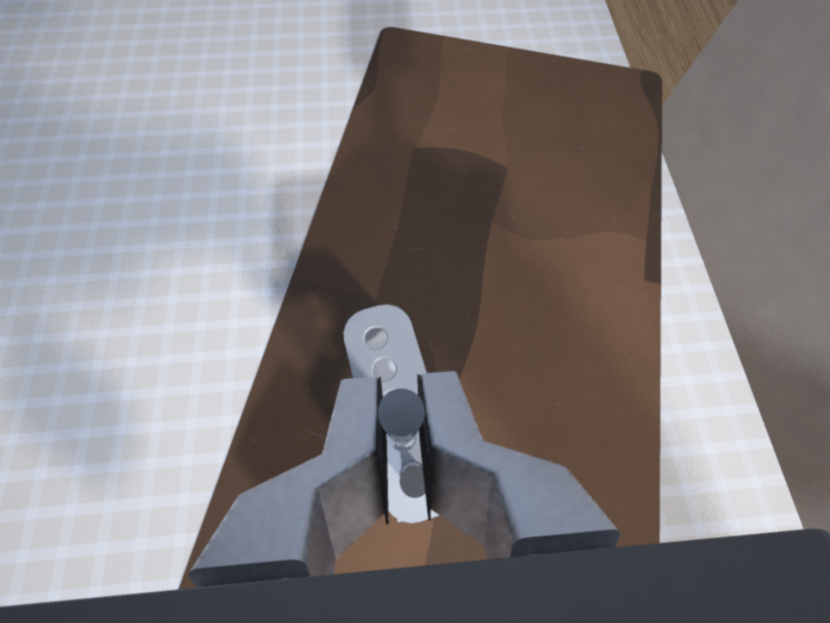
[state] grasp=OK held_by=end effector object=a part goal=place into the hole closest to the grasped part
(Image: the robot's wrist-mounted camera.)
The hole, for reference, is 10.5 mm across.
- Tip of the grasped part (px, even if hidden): [403, 435]
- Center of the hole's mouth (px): [402, 437]
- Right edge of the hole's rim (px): [415, 437]
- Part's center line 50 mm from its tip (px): [402, 426]
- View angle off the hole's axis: 3°
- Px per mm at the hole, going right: 2.4
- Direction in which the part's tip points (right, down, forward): [-0.02, 0.35, 0.94]
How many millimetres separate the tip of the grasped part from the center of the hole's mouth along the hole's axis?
Unclear when looking along the axis: probably 0 to 16 mm. A look from the side would help.
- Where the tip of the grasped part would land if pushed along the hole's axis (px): [403, 437]
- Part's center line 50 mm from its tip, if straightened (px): [401, 426]
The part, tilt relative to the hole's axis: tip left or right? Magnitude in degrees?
0°
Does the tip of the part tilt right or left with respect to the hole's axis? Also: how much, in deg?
0°
